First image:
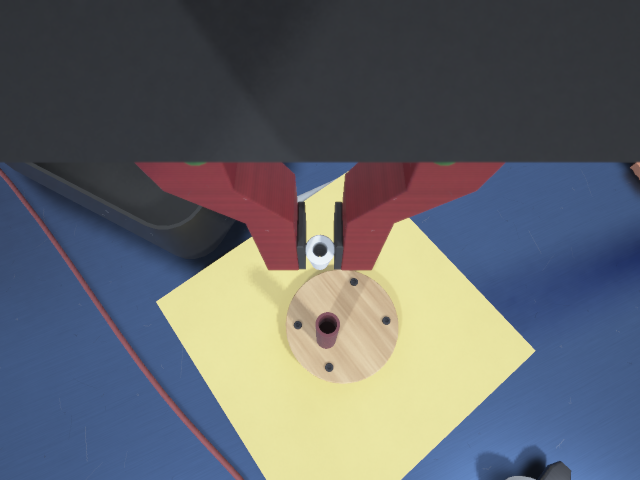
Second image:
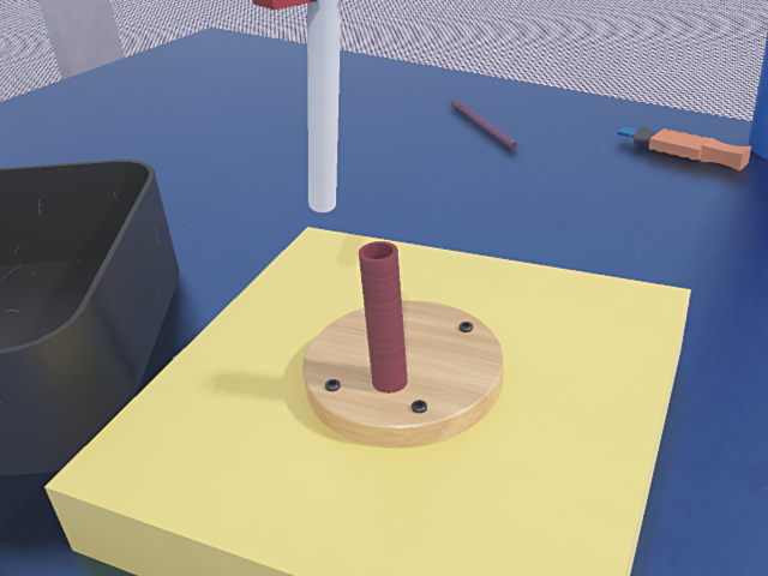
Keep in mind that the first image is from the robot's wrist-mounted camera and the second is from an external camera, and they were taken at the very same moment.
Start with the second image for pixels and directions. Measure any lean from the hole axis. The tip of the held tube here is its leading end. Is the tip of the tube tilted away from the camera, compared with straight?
Yes
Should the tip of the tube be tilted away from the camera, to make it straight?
No
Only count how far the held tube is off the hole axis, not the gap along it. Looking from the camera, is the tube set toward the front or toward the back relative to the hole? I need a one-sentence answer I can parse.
It is set toward the back.
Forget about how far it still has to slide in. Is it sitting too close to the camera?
No
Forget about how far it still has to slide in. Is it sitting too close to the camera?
No
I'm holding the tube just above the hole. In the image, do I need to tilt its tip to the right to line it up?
Yes
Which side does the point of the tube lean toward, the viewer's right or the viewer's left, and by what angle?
The viewer's left, 6°
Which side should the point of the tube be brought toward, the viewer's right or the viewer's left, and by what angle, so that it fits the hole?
The viewer's right, 6°
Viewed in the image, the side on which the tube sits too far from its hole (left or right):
Left
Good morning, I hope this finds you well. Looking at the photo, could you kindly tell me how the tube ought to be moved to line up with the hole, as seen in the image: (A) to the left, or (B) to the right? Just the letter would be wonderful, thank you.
B
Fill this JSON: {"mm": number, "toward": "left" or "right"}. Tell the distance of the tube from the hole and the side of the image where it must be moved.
{"mm": 15.8, "toward": "right"}
